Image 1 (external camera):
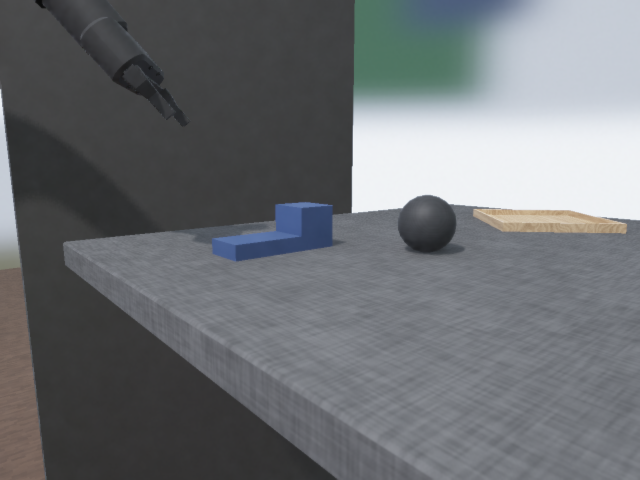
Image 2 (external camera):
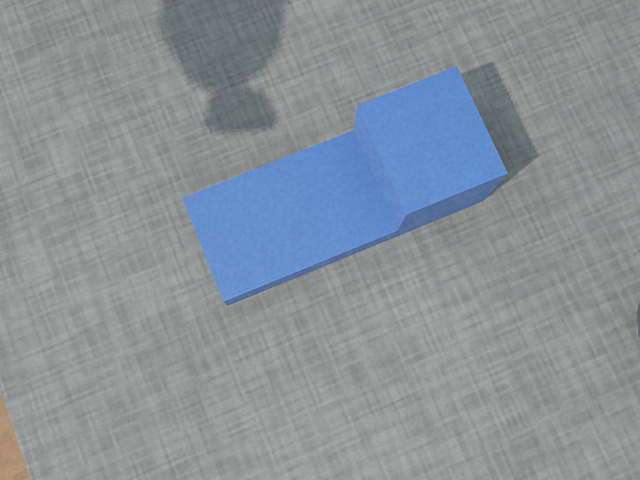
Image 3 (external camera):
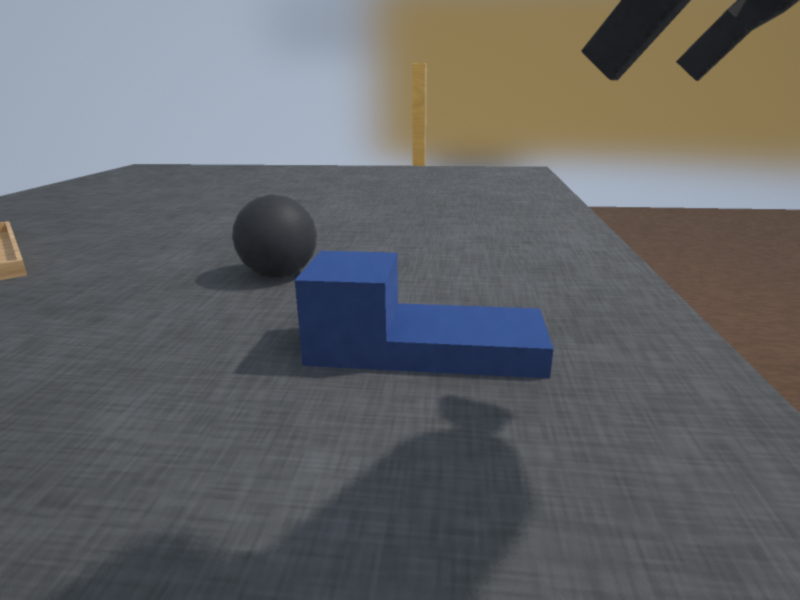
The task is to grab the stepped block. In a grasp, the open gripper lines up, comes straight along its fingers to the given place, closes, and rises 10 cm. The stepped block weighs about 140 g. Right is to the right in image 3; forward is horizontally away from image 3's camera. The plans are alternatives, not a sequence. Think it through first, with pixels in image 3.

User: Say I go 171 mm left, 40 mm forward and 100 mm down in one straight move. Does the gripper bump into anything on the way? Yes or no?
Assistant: Path of the gripper's tip: [652, 68] to [208, 309]
Height above the table: 135 mm to 35 mm
After 173 mm, a finger hits the stepped block at [344, 263].
Answer: Yes

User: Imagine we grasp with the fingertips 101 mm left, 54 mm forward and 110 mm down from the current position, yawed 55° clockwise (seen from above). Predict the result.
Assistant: Open fingertips: [271, 314] and [454, 317]
Their height above the table: 25 mm
Way in: clear.
The fingers overlap it by 22 mm from their tips.
Width at the pads: 43 mm
Once gripped, the pads press on it head-on.
Weight: about 140 g
Center of mass: [396, 318]
The pads can hold that.
Answer: It's held firmly, and lifts cleanly.

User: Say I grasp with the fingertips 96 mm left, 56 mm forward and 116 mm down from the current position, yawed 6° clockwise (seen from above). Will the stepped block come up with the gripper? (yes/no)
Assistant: Open fingertips: [297, 356] and [433, 299]
Their height above the table: 19 mm
Way in: a finger hits the stepped block at [442, 305].
Answer: no

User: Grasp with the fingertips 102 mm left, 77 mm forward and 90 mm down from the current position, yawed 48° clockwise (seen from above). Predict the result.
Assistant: Open fingertips: [273, 265] and [449, 259]
Their height above the table: 45 mm
Way in: clear.
The fingers overlap it by 6 mm from their tips.
Width at the pads: 44 mm
Once gripped, the pads press on it about 15° from head-on.
Weight: about 140 g
Center of mass: [396, 318]
The pads can hold that.
Answer: It's held firmly, and lifts cleanly.
